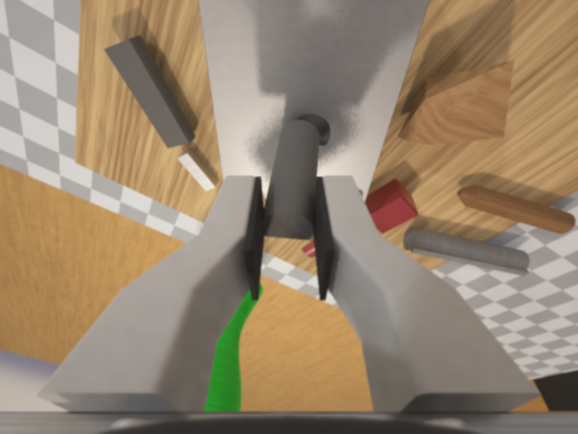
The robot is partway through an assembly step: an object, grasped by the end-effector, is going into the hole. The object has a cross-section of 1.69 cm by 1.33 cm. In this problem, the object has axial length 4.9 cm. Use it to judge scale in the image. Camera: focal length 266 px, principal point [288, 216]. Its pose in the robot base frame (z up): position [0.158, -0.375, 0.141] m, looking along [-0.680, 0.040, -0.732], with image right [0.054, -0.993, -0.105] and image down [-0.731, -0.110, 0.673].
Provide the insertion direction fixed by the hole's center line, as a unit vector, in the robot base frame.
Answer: [0.00, 0.00, -1.00]
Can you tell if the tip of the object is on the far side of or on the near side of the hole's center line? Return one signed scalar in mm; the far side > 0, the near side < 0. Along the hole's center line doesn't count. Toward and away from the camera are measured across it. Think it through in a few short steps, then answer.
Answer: Tip at [299, 137], hole at [310, 133]
Gap along the axis ≈ 4.1 mm
Pushed straight in, it lands at [300, 133]
Its miss has a component of 1.3 px to the far side
Scale that way ≈ 2.15 px/mm
Offset = 1.3 / 2.15 = 0.6 mm
=> 0.6
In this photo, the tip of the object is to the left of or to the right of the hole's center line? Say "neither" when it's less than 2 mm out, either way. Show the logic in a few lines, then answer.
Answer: Tip at [299, 137], hole at [310, 133]
Gap along the axis ≈ 4.1 mm
Pushed straight in, it lands at [300, 133]
Its miss has a component of 9.9 px left
Scale that way ≈ 2.26 px/mm
Offset = 9.9 / 2.26 = 4.4 mm
=> left
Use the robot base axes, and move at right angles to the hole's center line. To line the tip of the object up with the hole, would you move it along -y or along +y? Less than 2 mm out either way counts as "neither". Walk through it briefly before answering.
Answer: Move right ≈ 4.4 mm, along [-0.03, -1.00, 0.00]
Move to the far side ≈ -0.6 mm, along [-1.00, 0.03, 0.00]
y: 4.4 × -1.0 + -0.6 × 0.03 = -4.4 mm
=> -y
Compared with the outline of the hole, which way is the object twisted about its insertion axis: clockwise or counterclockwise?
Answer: It's twisted counterclockwise.
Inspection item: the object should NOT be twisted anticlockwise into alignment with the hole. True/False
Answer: True
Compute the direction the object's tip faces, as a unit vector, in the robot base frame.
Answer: [0.14, 0.00, -0.99]
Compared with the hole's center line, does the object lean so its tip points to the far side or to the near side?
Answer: near side
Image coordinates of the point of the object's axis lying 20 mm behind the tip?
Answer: [295, 168]
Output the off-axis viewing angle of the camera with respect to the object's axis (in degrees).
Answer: 34
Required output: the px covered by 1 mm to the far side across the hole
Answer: 2.2
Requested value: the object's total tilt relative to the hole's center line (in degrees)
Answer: 8
